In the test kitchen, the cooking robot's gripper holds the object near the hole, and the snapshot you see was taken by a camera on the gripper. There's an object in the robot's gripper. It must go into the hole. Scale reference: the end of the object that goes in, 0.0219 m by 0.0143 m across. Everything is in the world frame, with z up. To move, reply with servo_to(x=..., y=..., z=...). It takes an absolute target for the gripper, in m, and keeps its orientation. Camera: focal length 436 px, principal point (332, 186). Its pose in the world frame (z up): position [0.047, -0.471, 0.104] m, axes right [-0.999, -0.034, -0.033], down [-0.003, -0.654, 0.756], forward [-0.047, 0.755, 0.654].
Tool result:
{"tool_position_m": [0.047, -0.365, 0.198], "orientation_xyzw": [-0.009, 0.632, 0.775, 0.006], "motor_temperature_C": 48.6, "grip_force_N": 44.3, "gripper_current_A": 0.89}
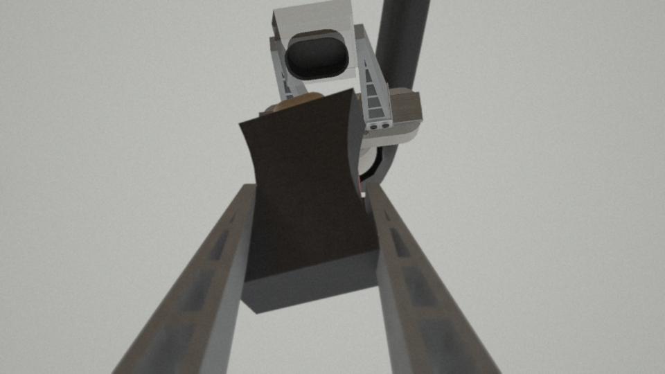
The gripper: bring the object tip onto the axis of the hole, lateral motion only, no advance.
servo_to(x=0.041, y=-0.365, z=0.195)
